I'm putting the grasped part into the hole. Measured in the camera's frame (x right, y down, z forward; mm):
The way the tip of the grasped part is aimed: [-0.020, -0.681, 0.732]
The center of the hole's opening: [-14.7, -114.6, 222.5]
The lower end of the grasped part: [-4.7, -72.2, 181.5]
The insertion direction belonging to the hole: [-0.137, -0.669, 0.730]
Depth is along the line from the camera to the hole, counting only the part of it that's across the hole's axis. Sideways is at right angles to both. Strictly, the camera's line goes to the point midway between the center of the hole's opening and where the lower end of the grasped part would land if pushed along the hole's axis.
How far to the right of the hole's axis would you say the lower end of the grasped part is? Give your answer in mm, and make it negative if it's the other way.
0.7

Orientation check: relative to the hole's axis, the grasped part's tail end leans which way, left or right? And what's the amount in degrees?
left, 7 deg

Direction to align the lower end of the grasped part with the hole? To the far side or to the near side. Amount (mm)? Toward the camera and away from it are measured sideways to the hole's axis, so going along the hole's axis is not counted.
near side, 3.9 mm
